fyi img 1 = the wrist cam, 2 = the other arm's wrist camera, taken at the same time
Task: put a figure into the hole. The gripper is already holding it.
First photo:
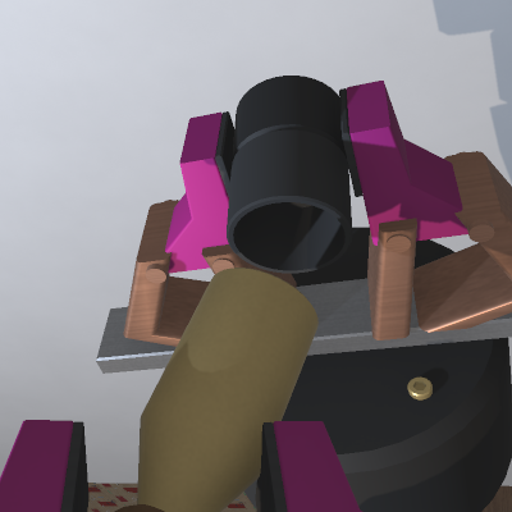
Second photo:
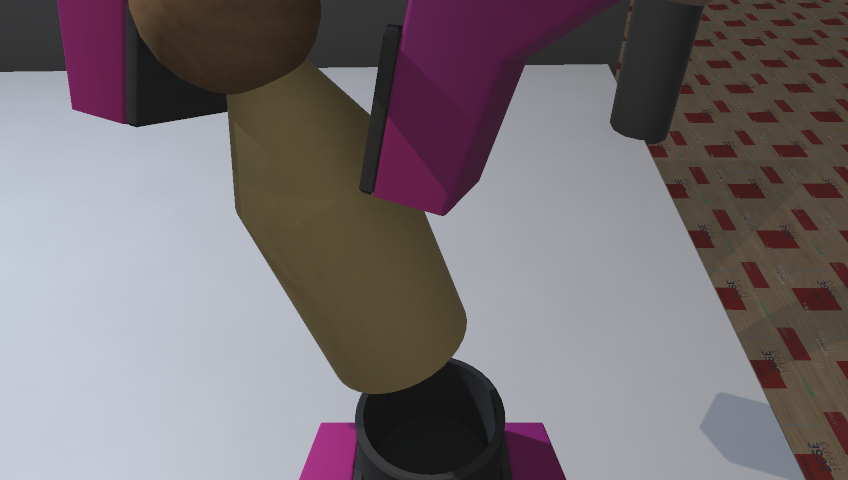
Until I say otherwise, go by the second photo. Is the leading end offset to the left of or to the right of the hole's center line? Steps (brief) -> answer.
Leading end at (400, 339), hole at (429, 412)
Gap along the axis ≈ 14.4 mm
Pushed straight in, it lands at (404, 403)
Its miss has a component of 24.5 px to the left
Scale that way ≈ 6.68 px/mm
Offset = 24.5 / 6.68 = 3.7 mm
Final answer: Left
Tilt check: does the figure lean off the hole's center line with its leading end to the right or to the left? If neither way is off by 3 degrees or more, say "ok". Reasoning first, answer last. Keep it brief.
Leading end at (400, 339)
30 mm back along its center line: (302, 145)
If it were straight, that would be at (386, 142)
The difference has a component of 87.3 px to the left
At about 9.49 px/mm, that's 87.3 / 9.49 = 9.2 mm
Its tail end leans asin(9.2 / 30) = 18° that way, so its leading end points to the right
Final answer: Right
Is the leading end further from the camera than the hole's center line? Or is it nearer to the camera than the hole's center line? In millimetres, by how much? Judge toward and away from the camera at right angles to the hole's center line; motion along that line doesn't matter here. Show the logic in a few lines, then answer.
The second photo: leading end at (400, 339), hole at (429, 412)
The first photo: leading end at (263, 303), hole at (288, 238)
Let g be the gap along the axis, d the offset away from the second photo's camera, and s the offset to the right in the second photo
s ≈ -3.7 mm
In the second photo it looks 9.5 mm out along the axis: 0.57 g + 0.82 d + 0.03 s = 9.5
In the first photo it looks 10.9 mm out along the axis: 0.79 g - 0.59 d - 0.17 s = 10.9
Solving: g = 14.3 mm, d = 1.8 mm
Final answer: 1.8 mm further
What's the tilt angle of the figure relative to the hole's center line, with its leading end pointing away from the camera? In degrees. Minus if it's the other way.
-6
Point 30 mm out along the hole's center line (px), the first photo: (286, 392)
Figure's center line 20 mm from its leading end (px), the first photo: (216, 406)
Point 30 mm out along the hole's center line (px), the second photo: (425, 258)
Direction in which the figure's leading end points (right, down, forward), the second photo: [0.33, 0.79, 0.52]
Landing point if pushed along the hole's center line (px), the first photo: (266, 235)
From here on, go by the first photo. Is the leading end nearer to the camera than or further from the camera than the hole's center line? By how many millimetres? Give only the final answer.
0.6 mm nearer
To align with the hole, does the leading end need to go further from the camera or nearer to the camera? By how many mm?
0.6 mm further
